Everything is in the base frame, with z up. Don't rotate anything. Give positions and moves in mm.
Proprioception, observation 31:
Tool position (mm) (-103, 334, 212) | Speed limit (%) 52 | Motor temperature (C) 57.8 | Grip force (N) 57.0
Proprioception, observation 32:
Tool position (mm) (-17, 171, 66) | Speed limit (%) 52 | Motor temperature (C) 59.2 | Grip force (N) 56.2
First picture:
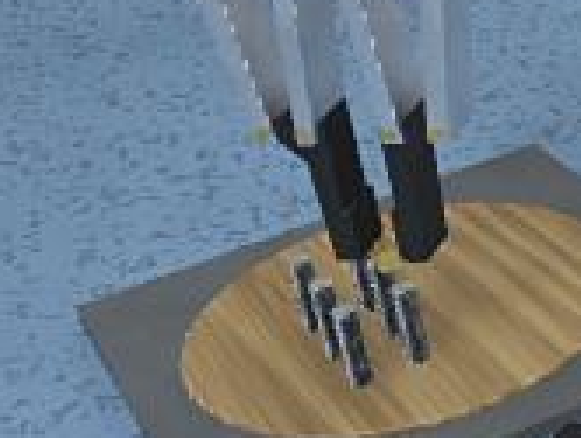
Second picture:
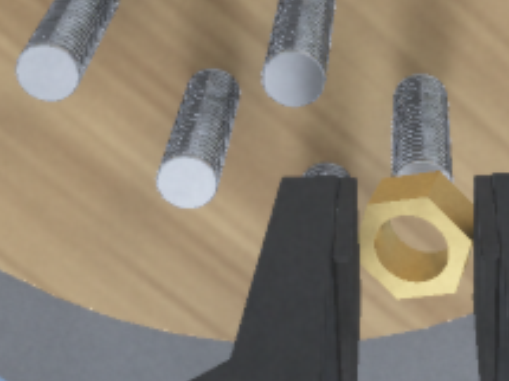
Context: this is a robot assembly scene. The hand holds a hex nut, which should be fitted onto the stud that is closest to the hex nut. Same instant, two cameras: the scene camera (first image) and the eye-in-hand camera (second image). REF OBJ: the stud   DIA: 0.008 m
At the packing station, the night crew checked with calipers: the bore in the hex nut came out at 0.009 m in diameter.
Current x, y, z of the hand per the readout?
(-17, 171, 66)
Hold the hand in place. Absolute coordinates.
(-17, 171, 66)
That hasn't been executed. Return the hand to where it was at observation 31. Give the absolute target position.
(-103, 334, 212)
